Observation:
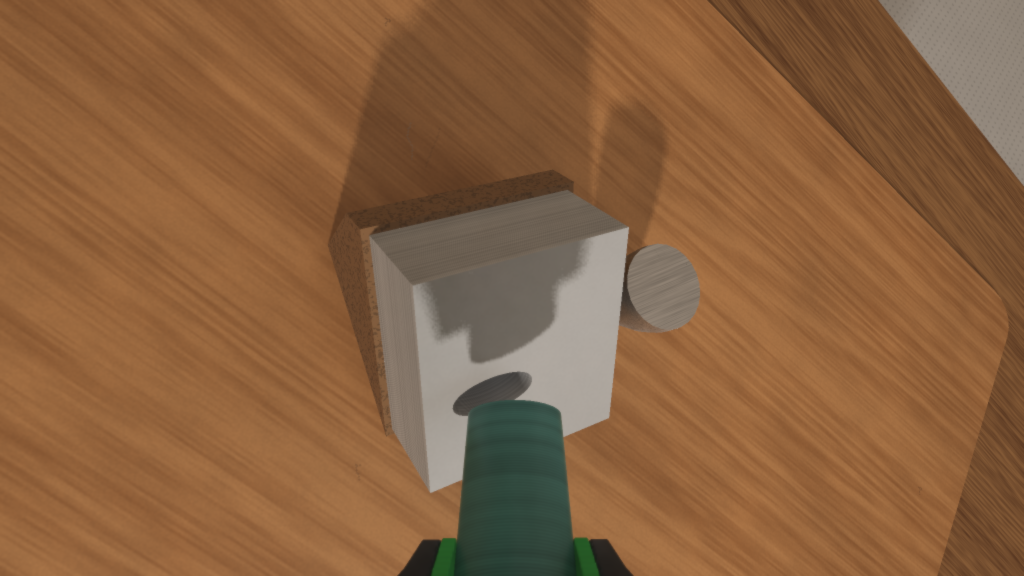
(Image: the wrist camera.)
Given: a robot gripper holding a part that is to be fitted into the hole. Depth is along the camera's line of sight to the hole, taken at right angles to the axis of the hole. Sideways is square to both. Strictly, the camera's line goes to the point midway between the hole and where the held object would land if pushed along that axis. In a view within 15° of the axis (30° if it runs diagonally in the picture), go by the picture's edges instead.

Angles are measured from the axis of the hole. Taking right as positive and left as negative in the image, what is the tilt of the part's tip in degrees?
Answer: 25°
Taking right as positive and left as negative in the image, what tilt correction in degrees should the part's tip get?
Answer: -25°
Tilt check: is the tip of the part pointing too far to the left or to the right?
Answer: right
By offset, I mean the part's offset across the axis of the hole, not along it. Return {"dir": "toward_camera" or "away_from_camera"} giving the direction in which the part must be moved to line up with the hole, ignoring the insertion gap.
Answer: {"dir": "away_from_camera"}
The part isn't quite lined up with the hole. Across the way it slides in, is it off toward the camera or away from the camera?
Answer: toward
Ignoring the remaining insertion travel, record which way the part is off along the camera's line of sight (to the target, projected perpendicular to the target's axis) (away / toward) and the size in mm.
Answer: Toward, 8.8 mm
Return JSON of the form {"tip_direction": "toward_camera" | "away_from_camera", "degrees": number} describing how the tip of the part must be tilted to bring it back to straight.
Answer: {"tip_direction": "toward_camera", "degrees": 17}
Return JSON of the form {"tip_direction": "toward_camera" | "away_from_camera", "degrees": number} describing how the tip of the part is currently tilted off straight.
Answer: {"tip_direction": "away_from_camera", "degrees": 17}
